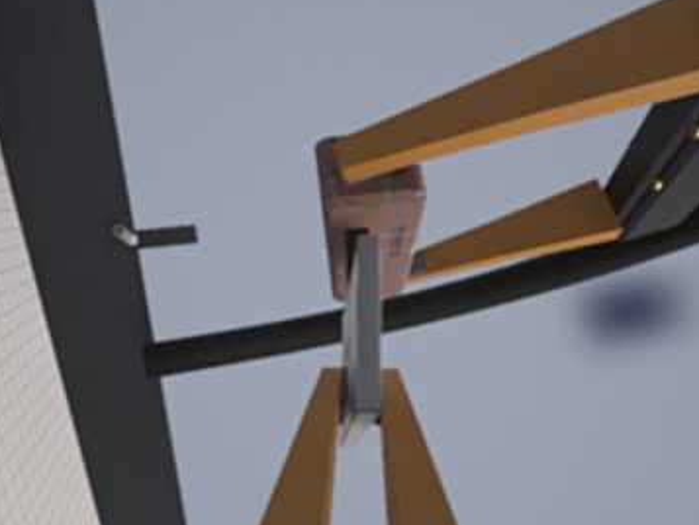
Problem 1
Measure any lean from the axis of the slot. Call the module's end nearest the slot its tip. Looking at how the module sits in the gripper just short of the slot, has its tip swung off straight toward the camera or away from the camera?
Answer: Its tip has swung 5° away from the camera.
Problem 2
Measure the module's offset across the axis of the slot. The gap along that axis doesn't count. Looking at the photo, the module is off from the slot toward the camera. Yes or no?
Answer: Yes
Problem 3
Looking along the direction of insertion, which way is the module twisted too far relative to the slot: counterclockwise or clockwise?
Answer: clockwise
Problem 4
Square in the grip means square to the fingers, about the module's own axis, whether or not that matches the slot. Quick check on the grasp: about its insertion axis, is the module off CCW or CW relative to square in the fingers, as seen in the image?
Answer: CW
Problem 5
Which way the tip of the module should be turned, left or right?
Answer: It should be turned to the left.
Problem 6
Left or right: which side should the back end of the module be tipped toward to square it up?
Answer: Right
